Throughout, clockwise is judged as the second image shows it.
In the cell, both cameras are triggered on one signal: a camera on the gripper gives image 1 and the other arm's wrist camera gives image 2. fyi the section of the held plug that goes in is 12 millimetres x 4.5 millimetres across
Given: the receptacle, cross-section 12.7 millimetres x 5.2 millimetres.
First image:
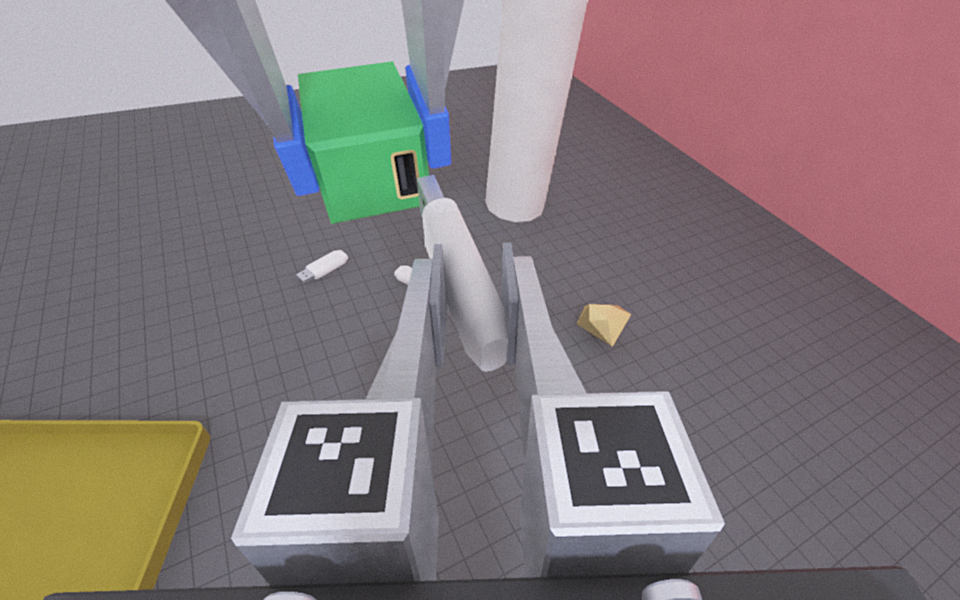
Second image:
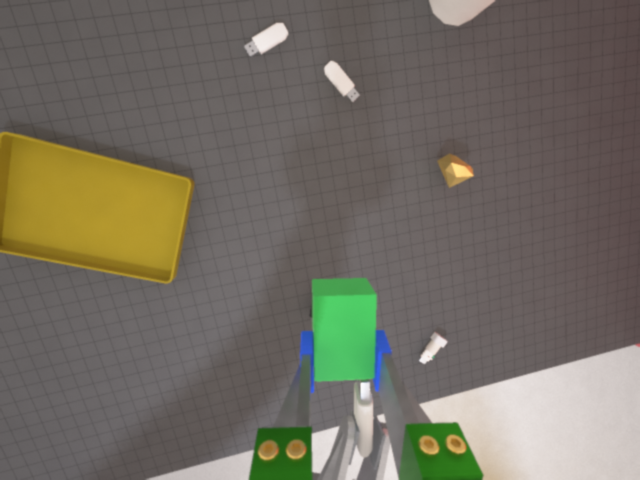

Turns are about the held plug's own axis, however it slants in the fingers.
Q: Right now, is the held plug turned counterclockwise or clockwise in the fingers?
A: Counterclockwise
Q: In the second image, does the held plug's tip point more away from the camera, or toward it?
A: Toward
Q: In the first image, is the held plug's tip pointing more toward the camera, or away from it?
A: Away
